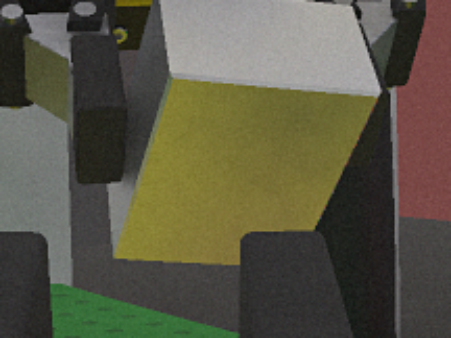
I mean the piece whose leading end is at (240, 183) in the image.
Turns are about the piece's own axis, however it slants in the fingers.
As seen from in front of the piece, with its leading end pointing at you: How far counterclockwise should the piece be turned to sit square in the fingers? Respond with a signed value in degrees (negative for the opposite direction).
+9
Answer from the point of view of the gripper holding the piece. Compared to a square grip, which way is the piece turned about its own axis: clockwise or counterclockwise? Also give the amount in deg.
Counterclockwise, 9 deg
